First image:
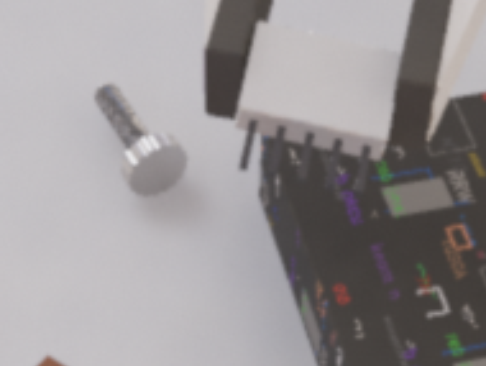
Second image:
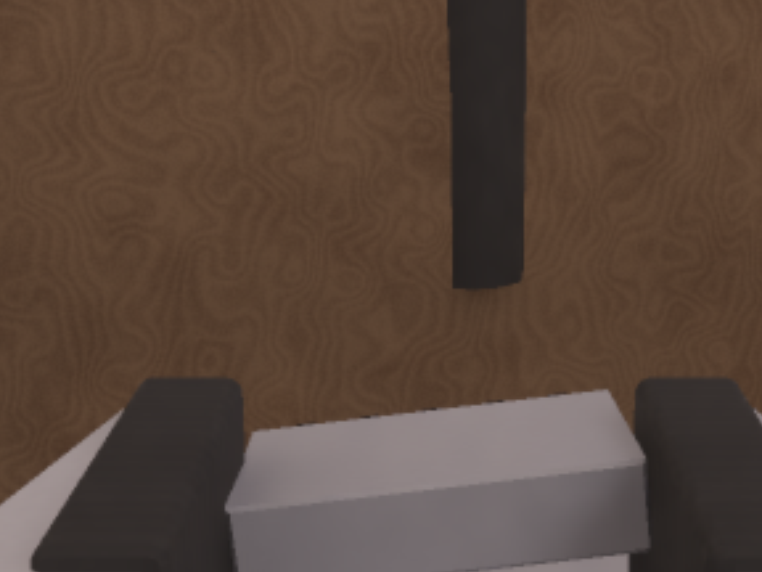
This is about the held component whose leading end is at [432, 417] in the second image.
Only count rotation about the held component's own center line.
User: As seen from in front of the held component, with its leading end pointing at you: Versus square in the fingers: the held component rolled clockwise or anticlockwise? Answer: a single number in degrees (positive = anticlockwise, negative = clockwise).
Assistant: -7

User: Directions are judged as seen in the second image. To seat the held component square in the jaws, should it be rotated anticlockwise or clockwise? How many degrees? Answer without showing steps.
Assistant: 7° clockwise

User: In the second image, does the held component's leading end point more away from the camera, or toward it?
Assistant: Away
